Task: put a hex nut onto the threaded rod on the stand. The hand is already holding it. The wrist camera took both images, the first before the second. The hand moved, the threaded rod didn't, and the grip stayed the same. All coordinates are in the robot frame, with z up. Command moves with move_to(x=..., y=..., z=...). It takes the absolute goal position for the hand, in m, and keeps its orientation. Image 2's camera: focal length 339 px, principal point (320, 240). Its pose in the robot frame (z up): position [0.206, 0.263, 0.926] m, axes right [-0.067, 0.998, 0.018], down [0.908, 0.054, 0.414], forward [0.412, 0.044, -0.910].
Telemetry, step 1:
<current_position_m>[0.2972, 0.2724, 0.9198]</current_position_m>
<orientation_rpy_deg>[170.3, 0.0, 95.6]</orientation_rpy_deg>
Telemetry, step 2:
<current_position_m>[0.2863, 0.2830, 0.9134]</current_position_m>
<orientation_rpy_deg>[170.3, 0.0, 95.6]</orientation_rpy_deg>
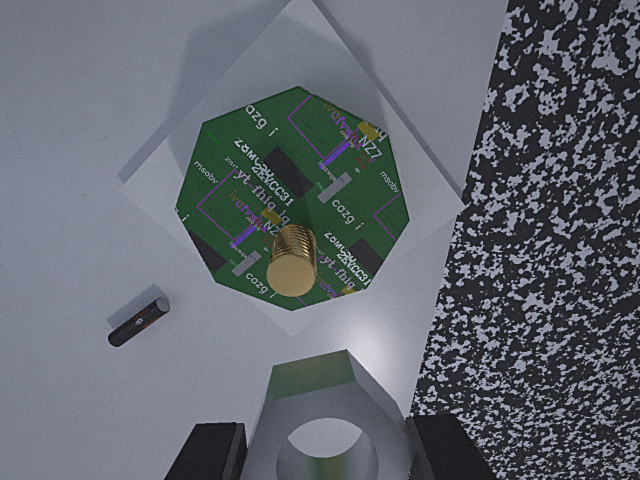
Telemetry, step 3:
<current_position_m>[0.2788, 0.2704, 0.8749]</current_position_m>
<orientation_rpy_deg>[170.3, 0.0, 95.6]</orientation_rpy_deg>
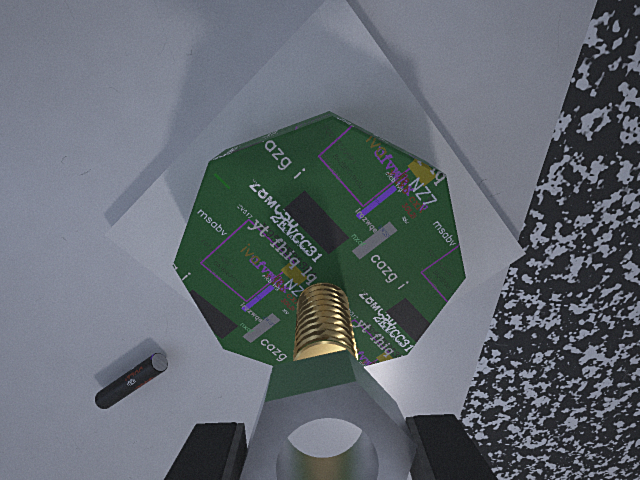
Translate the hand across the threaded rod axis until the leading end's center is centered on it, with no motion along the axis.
move_to(x=0.2794, y=0.2715, z=0.8749)
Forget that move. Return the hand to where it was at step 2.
move_to(x=0.2863, y=0.2830, z=0.9134)
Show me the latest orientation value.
[170.3, 0.0, 95.6]
